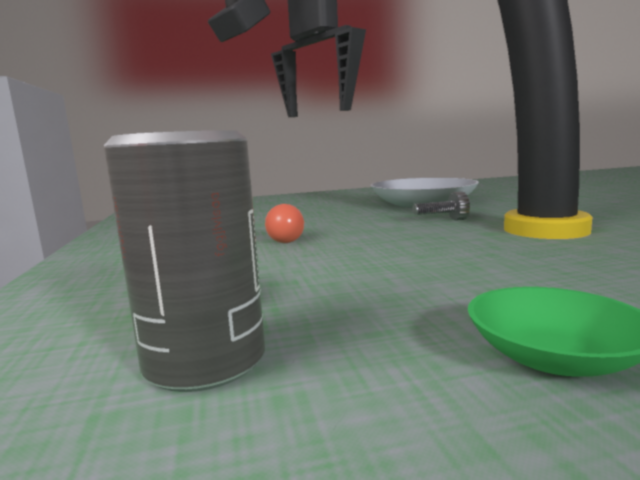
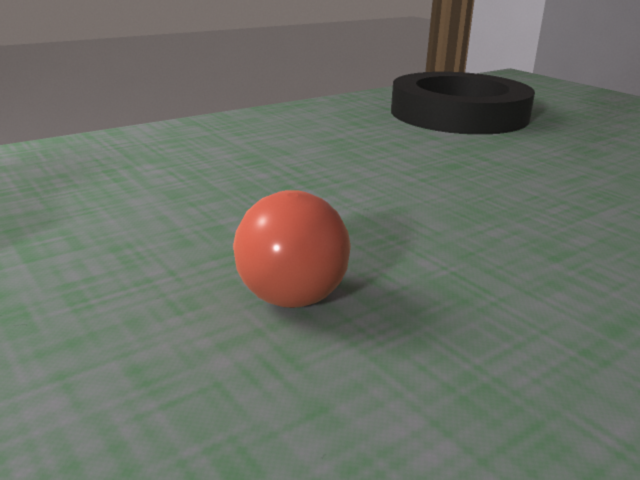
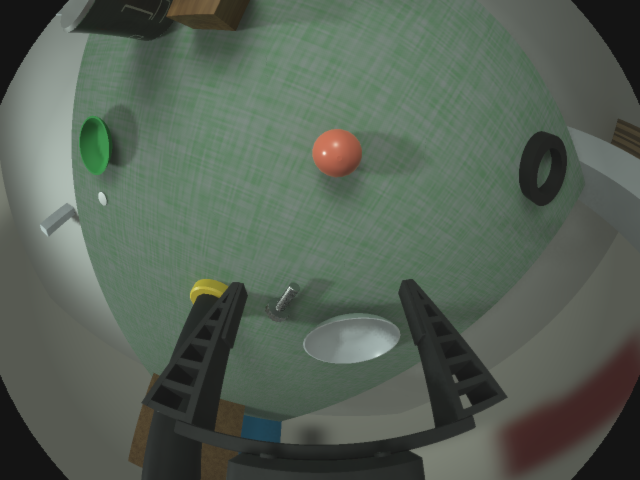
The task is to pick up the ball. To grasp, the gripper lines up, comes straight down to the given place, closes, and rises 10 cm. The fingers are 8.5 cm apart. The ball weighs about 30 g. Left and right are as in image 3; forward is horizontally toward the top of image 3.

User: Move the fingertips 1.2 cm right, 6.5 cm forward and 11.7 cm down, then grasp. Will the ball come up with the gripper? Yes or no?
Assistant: No

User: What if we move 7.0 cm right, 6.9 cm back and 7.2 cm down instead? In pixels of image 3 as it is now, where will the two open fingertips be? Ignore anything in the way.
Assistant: (349, 284) and (426, 279)

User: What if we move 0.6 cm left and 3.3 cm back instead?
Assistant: (249, 321) and (379, 320)

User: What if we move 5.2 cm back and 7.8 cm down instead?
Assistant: (277, 267) and (365, 265)

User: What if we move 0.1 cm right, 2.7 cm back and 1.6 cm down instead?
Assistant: (261, 298) and (385, 296)

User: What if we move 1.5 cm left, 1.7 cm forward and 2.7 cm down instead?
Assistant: (229, 236) and (369, 234)

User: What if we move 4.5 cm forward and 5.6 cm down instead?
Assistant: (257, 177) and (386, 174)

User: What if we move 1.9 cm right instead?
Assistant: (279, 290) and (429, 284)

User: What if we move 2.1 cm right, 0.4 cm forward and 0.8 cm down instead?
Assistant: (283, 274) and (428, 270)
